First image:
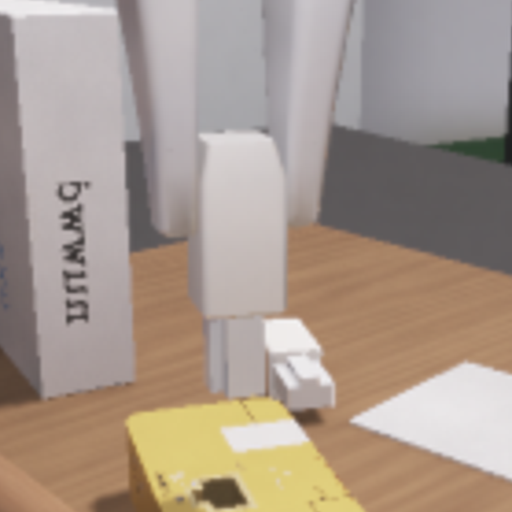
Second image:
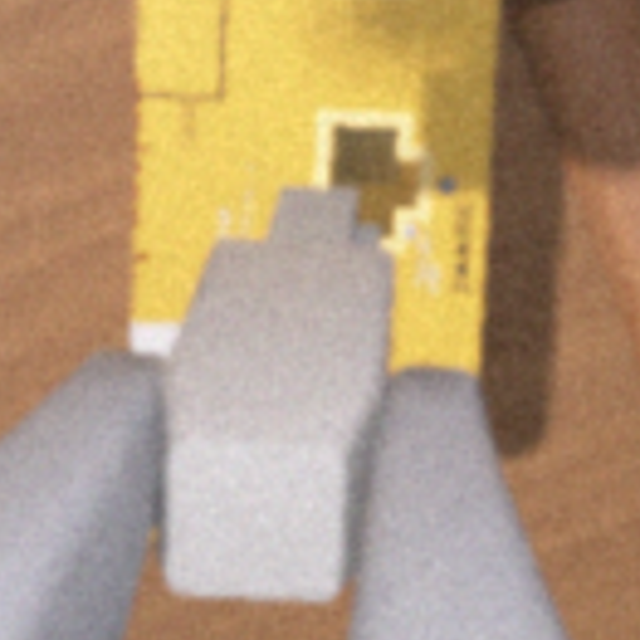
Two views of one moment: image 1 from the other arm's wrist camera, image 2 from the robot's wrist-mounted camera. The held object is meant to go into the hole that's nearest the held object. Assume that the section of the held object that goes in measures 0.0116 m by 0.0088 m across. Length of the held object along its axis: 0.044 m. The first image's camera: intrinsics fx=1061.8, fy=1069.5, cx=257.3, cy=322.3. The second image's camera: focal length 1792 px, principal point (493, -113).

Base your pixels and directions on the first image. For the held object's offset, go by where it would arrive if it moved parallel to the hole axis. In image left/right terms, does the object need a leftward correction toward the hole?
Yes
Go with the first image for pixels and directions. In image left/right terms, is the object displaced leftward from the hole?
No
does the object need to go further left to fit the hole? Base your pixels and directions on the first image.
yes
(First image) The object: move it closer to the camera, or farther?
Farther
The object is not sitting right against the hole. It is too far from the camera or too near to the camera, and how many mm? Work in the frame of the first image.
Too near to the camera, by 1.1 mm.
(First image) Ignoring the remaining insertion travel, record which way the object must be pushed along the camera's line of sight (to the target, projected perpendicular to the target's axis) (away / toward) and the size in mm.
Away, 1.1 mm
